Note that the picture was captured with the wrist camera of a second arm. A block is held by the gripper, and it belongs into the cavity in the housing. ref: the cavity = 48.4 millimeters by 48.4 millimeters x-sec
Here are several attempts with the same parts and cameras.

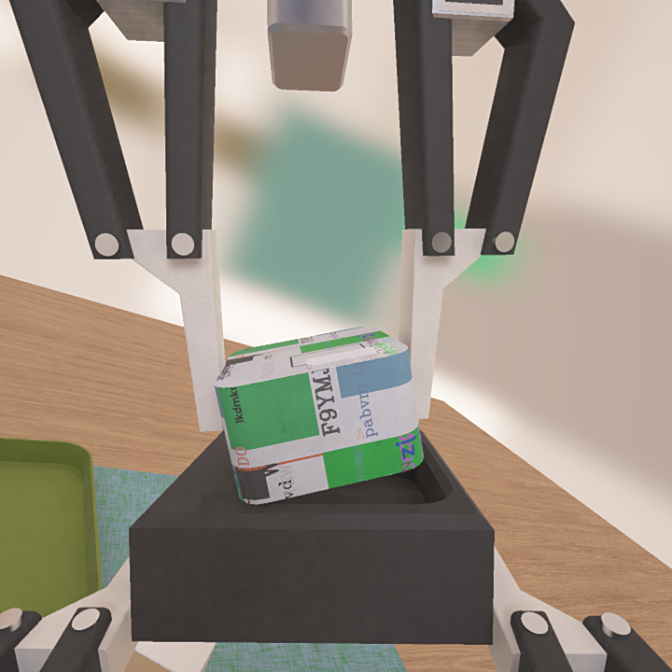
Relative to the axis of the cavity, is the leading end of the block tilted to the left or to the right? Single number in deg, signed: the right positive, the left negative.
+9.5
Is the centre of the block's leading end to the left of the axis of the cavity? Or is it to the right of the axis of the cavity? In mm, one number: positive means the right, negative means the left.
-5
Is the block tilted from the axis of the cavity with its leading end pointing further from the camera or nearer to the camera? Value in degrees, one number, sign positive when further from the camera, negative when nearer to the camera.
+7.0
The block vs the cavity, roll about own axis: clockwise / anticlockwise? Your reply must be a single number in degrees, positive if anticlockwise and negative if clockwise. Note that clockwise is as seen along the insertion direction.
+7.7
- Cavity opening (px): [343, 461]
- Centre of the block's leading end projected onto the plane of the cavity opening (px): [325, 466]

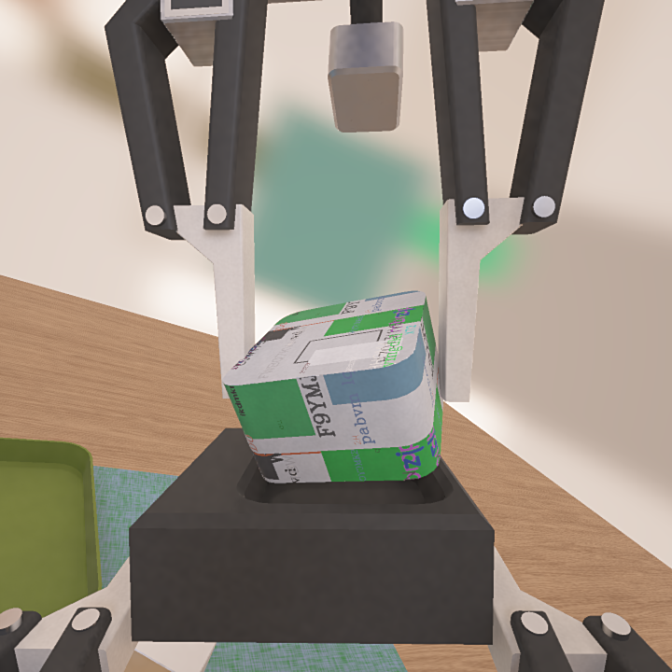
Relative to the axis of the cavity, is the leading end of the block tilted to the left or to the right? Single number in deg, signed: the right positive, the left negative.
+14.8
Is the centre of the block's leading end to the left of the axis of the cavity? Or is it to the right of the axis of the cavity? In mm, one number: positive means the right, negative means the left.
+4
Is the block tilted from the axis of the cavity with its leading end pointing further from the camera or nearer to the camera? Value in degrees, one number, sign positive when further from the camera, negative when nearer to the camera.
+18.6
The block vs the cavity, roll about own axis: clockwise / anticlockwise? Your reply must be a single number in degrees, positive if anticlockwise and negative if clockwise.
-17.7
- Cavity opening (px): [343, 461]
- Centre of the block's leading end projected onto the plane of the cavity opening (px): [358, 468]

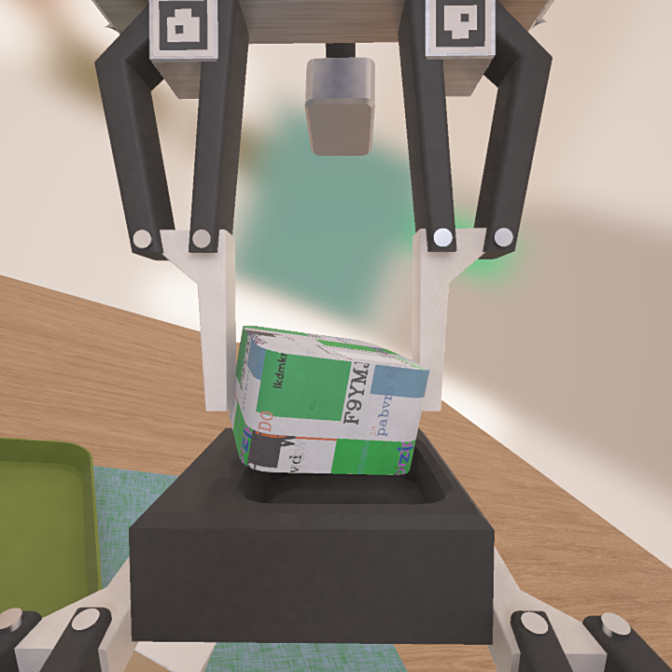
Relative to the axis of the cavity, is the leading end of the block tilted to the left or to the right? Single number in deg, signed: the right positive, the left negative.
-10.2
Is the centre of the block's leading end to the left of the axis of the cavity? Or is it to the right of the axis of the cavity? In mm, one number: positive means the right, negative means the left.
-9
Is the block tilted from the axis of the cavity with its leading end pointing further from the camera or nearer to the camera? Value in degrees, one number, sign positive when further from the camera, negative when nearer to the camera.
+3.0
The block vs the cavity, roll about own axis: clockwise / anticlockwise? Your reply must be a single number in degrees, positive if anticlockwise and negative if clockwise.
+19.5
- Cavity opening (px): [343, 461]
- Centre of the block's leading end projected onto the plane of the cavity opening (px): [312, 460]

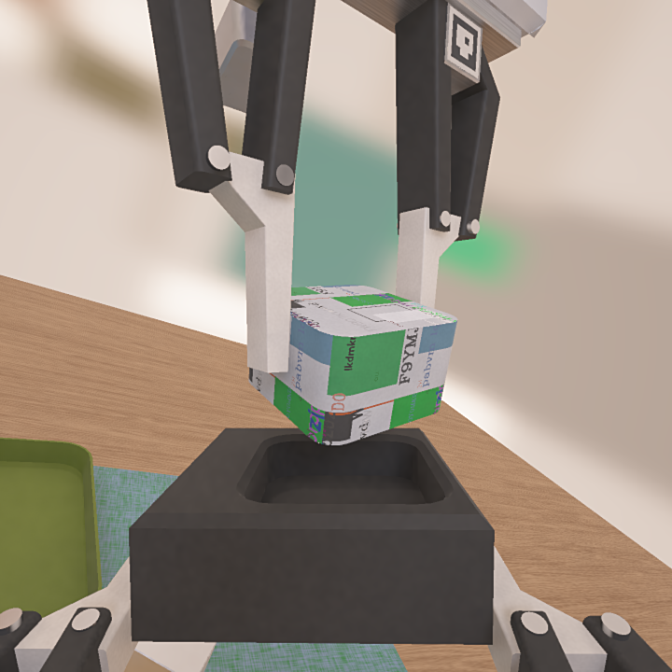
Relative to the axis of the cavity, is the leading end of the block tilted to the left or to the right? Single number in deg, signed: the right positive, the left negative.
-6.2
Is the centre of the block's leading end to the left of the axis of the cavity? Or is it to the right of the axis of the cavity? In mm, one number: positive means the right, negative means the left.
0
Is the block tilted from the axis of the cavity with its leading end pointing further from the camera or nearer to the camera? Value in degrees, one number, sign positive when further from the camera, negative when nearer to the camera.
+15.3
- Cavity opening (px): [343, 461]
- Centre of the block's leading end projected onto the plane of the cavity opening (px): [342, 453]

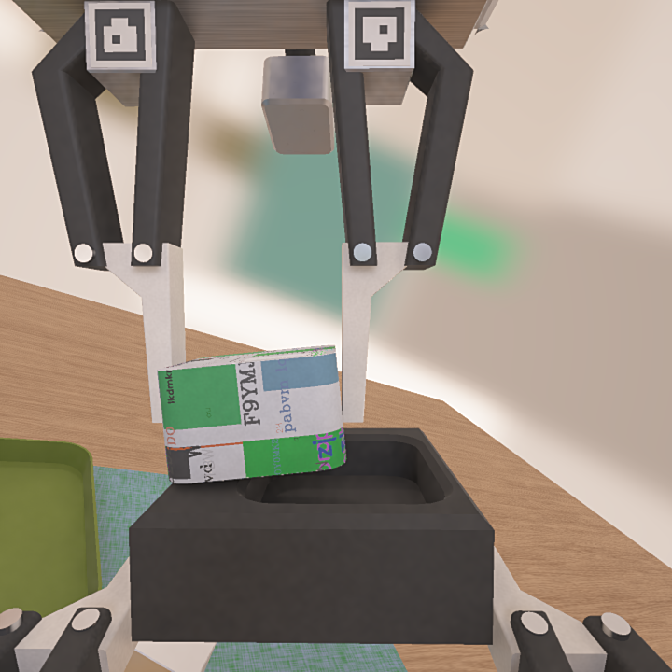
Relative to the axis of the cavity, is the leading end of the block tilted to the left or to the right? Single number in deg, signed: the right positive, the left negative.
+5.3
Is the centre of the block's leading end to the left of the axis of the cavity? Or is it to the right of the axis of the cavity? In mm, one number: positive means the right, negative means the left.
-21
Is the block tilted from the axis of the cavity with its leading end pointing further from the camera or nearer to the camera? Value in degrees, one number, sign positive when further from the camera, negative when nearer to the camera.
-1.8
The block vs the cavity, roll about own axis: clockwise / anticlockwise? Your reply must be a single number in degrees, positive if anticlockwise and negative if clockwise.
+0.6
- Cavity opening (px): [343, 461]
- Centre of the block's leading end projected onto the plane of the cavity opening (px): [268, 459]

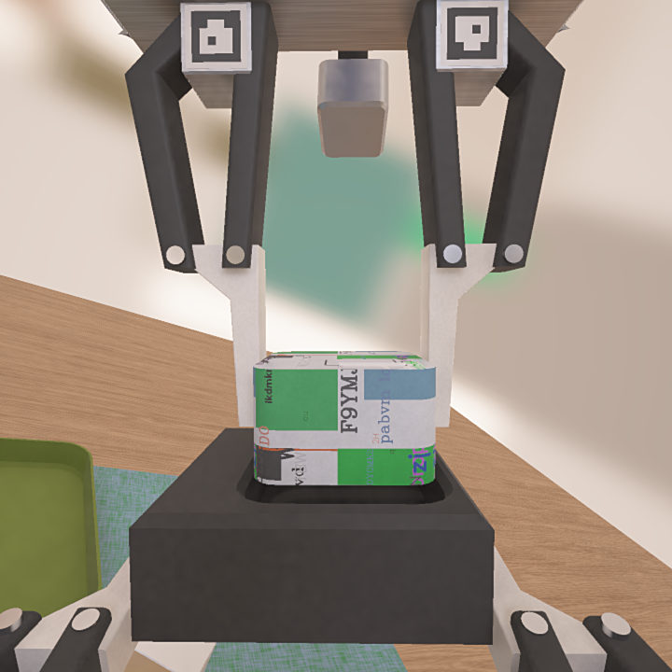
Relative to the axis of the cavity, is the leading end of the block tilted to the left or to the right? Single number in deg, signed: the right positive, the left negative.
0.0
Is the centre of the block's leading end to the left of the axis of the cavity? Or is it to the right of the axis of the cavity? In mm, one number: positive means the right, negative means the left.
0
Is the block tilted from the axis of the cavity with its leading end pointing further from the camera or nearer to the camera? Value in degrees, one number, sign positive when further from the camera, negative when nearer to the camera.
0.0
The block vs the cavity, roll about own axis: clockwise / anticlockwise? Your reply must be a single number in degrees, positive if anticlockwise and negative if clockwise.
0.0
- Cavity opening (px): [343, 461]
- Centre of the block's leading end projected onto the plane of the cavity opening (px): [343, 461]

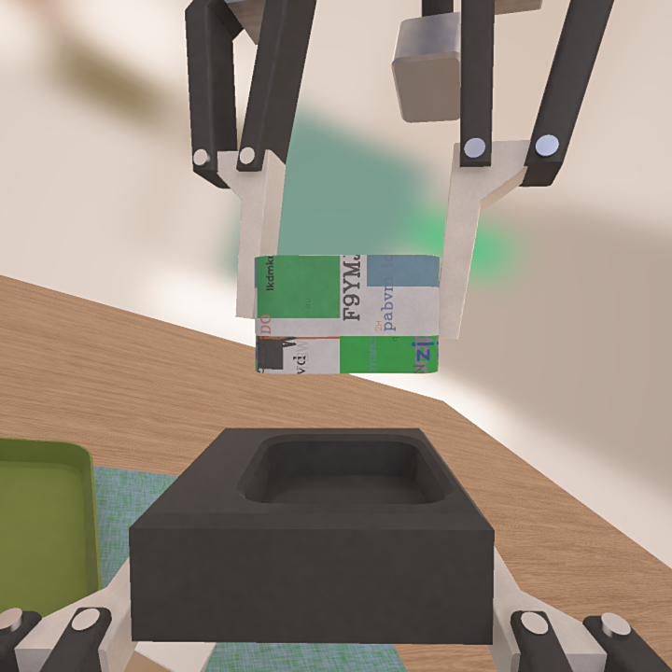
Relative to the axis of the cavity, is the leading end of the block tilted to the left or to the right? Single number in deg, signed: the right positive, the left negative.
0.0
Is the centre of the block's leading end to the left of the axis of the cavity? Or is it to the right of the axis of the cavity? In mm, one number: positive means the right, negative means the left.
+1
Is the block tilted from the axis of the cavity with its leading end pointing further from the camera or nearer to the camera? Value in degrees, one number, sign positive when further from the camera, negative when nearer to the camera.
0.0
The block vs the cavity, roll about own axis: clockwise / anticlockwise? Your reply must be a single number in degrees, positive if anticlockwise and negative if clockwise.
0.0
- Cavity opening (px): [343, 461]
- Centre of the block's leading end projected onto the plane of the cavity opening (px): [345, 461]

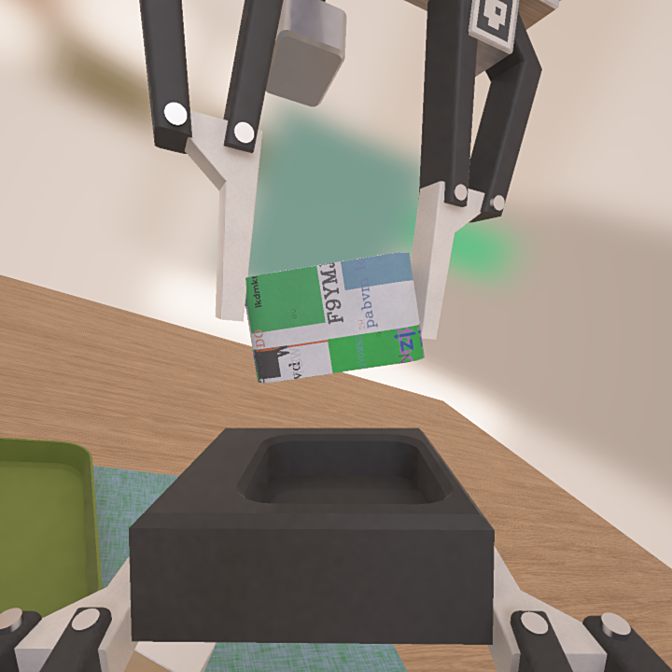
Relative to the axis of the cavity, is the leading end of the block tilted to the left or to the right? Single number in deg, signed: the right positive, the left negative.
+8.7
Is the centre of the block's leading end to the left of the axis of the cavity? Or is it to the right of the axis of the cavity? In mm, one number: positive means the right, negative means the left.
0
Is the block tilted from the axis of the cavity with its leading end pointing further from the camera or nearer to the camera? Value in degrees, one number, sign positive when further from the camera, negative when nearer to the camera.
-0.1
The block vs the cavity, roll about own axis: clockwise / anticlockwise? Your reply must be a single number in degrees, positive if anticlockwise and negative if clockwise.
-2.4
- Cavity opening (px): [343, 461]
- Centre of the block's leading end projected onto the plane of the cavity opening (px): [342, 451]
